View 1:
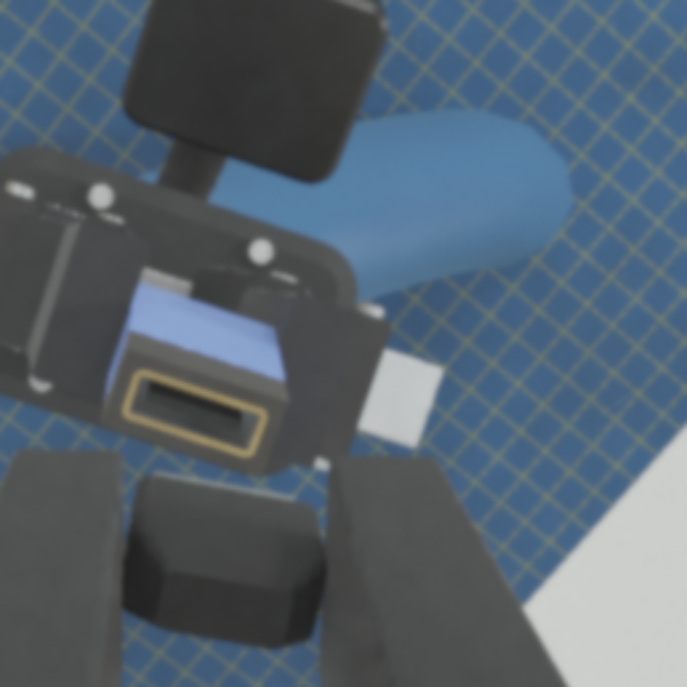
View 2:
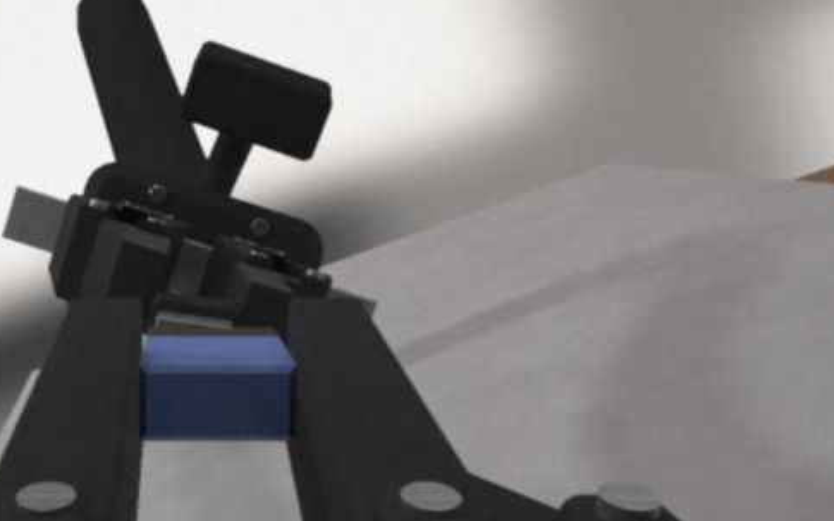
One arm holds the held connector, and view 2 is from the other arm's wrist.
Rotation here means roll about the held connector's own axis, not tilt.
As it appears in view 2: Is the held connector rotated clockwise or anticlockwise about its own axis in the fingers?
anticlockwise
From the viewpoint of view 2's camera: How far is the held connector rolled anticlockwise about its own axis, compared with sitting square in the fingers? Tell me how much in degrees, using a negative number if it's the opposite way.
+9.9
